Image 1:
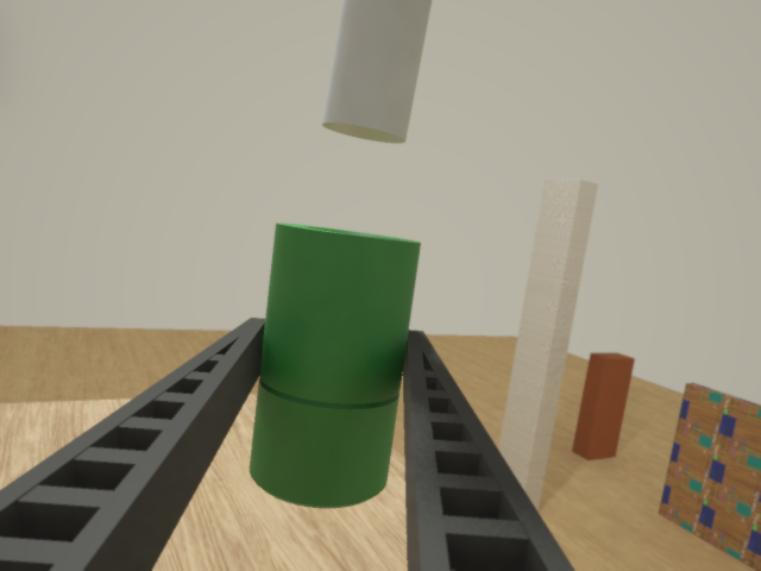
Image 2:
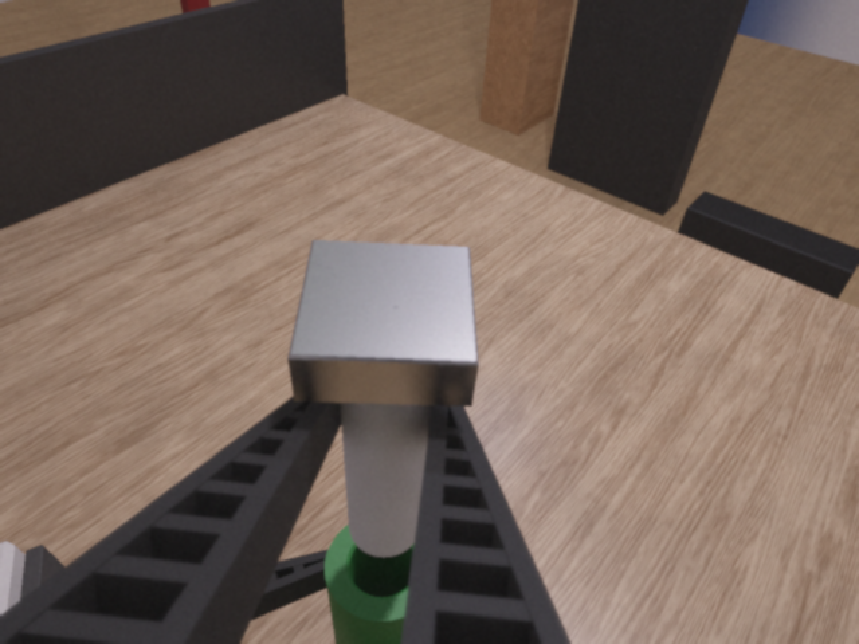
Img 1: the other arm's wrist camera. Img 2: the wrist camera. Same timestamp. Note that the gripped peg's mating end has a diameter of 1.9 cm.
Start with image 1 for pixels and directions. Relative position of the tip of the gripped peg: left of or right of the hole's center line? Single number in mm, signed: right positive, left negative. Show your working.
Leading end at (363, 133), hole at (349, 232)
Gap along the axis ≈ 22.3 mm
Pushed straight in, it lands at (351, 232)
Its miss has a component of 2.1 px right
Scale that way ≈ 4.4 px/mm
Offset = 2.1 / 4.4 = 0.5 mm
Final answer: 0.5
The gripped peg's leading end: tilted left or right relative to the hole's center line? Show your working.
Leading end at (363, 133)
20 mm back along its center line: (380, 41)
If it were straight, that would be at (375, 40)
The difference has a component of 4.8 px right
At about 4.58 px/mm, that's 4.8 / 4.58 = 1.0 mm
Its rear end leans asin(1.0 / 20) = 3° that way, so its leading end points left
Final answer: Left
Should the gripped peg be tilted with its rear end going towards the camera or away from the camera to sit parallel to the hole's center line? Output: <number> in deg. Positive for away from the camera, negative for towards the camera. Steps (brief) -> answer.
If it were straight, the gripped peg would be seen about 98° from end-on
It's seen about 98° from end-on
Its rear end leans 98 - 98 = 0°
Final answer: 0
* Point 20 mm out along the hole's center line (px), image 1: (360, 143)
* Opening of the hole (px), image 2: (383, 562)
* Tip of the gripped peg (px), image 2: (385, 522)
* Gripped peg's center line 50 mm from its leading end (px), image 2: (386, 404)
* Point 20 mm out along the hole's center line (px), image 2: (382, 526)
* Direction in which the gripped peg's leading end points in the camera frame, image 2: [-0.07, 0.70, 0.71]
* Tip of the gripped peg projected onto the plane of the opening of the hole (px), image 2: (385, 563)
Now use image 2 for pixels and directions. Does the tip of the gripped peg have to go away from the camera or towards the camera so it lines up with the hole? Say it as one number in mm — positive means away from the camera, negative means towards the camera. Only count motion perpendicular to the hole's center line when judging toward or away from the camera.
0.2
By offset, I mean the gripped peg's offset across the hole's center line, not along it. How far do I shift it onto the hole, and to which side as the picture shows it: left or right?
0.7 mm to the left
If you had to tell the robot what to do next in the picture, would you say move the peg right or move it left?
I'd say move it left.
